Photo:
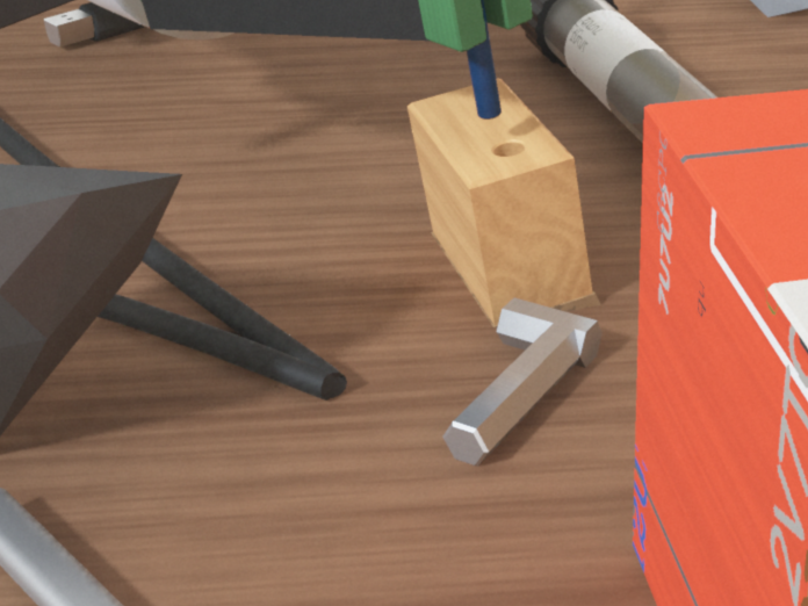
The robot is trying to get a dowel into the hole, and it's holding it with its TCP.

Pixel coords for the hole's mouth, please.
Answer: (508, 148)
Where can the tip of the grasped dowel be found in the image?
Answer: (490, 115)
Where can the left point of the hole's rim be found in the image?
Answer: (493, 150)
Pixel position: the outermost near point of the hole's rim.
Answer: (510, 155)
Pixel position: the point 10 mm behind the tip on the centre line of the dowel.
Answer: (482, 70)
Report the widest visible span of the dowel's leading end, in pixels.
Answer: 20 px
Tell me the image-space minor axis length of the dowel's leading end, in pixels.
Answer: 8 px
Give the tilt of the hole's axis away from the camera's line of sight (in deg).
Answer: 62.6°
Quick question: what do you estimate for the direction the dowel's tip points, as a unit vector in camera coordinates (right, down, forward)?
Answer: [0.13, 0.84, 0.52]
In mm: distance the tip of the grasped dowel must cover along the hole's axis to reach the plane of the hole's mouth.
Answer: 7.2 mm
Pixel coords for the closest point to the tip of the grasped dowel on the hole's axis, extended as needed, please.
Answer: (503, 117)
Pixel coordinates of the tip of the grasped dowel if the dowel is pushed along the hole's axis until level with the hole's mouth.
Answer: (495, 145)
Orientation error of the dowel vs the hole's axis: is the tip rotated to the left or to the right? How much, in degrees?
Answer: 0.0°
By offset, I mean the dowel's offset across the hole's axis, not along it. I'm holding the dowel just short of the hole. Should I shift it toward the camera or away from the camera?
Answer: I should shift it toward the camera.
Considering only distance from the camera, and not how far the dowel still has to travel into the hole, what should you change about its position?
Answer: Move it closer to the camera
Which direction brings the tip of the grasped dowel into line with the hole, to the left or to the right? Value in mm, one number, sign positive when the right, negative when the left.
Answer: 2.7
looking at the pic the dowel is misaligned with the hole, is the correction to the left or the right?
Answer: to the right
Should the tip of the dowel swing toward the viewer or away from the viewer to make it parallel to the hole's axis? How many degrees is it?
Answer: Away, 2.1°
